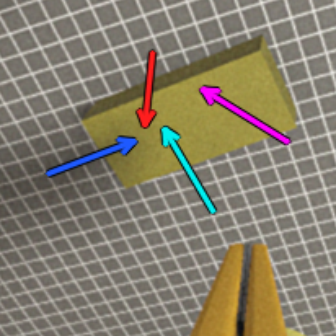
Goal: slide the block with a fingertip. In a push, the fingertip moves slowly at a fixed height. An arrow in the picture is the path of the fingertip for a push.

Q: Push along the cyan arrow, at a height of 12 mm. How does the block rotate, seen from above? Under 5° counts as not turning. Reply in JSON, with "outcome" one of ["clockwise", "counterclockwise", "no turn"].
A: {"outcome": "clockwise"}
